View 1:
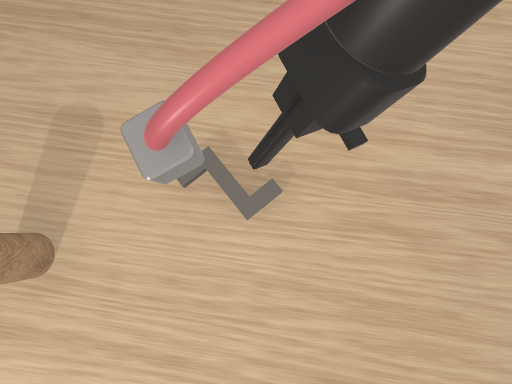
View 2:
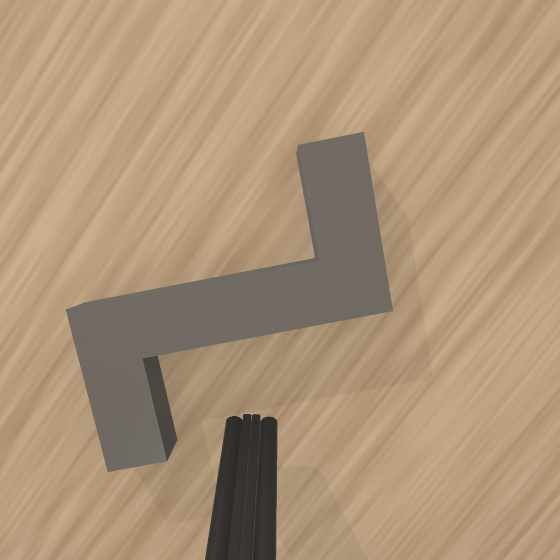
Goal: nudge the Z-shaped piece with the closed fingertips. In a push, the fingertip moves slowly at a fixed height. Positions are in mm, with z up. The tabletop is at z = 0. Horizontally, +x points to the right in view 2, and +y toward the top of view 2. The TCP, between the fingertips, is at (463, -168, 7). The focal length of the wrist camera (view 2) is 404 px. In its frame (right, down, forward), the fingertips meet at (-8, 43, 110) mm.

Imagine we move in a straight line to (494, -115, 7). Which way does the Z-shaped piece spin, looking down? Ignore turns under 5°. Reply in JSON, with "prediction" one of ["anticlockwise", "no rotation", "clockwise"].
{"prediction": "anticlockwise"}

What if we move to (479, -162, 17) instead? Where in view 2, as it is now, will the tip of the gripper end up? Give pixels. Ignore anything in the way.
(312, 438)
